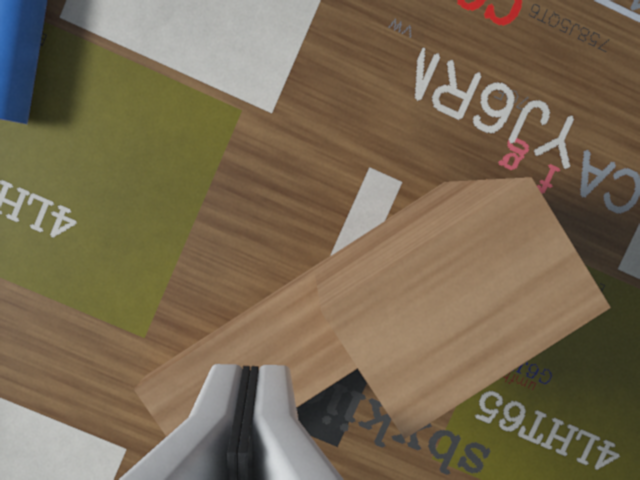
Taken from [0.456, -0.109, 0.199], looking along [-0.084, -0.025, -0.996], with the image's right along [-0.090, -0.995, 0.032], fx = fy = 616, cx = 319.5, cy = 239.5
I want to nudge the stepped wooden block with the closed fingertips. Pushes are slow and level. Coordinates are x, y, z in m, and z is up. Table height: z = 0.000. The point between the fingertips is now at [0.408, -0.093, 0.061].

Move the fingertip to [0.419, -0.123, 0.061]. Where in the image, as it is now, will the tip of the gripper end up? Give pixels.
[376, 343]

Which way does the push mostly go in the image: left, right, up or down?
right

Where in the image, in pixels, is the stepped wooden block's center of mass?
[389, 301]

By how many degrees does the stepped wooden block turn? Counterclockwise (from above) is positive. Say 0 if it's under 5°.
0

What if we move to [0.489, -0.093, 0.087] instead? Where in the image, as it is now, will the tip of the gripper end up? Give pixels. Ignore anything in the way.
[193, 9]
